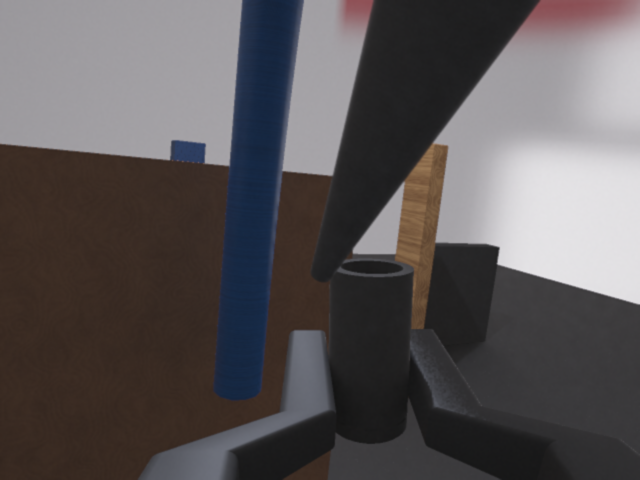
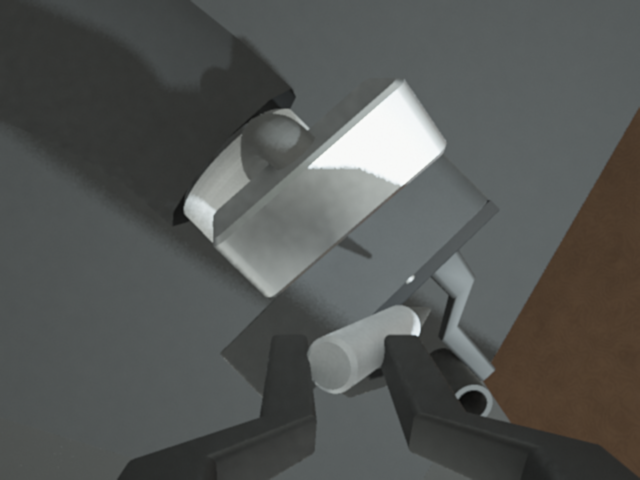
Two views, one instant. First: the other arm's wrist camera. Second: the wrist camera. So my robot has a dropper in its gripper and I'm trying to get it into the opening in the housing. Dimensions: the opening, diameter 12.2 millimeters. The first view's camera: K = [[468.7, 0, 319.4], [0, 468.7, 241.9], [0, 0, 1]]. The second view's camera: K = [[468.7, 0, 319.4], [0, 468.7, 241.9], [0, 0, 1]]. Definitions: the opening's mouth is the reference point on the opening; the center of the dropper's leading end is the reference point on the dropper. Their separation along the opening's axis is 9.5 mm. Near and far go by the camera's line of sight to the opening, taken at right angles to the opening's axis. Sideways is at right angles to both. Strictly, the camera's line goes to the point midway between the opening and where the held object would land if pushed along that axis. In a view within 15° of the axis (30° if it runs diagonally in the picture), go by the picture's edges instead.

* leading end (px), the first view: (320, 274)
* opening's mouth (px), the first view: (371, 266)
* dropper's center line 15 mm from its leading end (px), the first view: (385, 136)
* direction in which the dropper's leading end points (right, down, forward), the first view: [-0.32, 0.73, 0.61]
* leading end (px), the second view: (427, 310)
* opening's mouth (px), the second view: (471, 404)
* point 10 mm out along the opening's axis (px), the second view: (483, 419)
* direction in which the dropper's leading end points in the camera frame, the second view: [0.46, -0.02, 0.89]
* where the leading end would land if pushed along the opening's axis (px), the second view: (418, 300)
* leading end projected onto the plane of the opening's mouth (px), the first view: (319, 370)

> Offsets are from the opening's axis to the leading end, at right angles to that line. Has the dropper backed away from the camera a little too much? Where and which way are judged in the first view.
No

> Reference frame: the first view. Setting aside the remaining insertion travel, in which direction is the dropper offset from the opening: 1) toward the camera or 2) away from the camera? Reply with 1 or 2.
1

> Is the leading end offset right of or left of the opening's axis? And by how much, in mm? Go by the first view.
6 mm left

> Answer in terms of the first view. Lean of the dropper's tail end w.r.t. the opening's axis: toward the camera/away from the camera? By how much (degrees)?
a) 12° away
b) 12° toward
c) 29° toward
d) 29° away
c

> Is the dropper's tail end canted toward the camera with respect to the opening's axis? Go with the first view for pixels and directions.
yes

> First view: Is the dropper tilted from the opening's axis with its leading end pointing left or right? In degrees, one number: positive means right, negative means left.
-20
